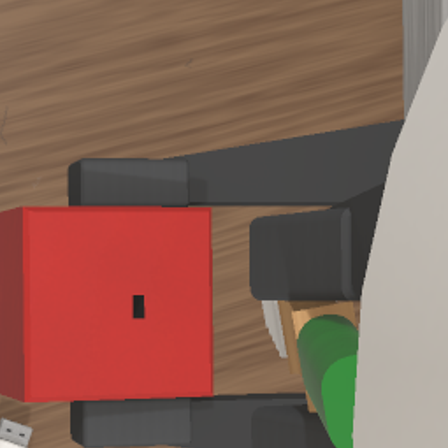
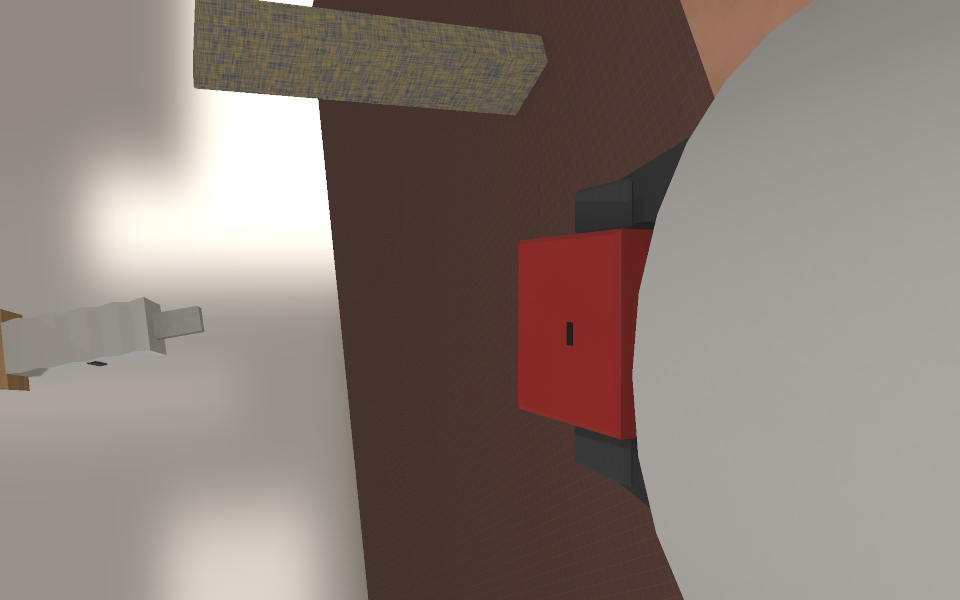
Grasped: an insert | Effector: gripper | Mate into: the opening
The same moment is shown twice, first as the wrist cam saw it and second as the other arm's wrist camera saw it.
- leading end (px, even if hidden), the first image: (285, 285)
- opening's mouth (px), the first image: (138, 306)
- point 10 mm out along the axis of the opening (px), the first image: (156, 307)
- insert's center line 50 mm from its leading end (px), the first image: (339, 373)
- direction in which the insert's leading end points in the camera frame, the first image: [0.03, -0.17, 0.99]
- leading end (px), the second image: (201, 318)
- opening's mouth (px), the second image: (569, 333)
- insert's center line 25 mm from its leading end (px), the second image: (18, 350)
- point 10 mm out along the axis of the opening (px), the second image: (519, 335)
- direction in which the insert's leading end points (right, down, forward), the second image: [0.98, -0.17, 0.11]
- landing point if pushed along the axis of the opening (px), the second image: (571, 314)
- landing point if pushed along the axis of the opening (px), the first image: (141, 286)
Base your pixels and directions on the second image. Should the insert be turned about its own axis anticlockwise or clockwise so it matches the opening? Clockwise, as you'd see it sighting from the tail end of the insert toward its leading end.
clockwise
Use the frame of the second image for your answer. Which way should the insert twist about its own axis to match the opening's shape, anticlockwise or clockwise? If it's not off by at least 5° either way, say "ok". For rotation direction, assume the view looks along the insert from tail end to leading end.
clockwise
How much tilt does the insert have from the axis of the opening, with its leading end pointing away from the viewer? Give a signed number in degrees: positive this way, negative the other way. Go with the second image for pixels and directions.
-18
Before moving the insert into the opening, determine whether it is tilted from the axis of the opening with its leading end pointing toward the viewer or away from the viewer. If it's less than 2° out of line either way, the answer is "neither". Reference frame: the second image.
toward
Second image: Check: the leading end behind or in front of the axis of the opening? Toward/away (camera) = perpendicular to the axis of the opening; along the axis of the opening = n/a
in front
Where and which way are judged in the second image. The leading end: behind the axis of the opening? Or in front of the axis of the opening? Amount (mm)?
in front, 0.8 mm
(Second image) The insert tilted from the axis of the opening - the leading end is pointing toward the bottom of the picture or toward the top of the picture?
up
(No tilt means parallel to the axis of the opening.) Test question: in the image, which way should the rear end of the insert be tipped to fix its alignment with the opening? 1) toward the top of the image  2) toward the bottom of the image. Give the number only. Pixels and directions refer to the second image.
1
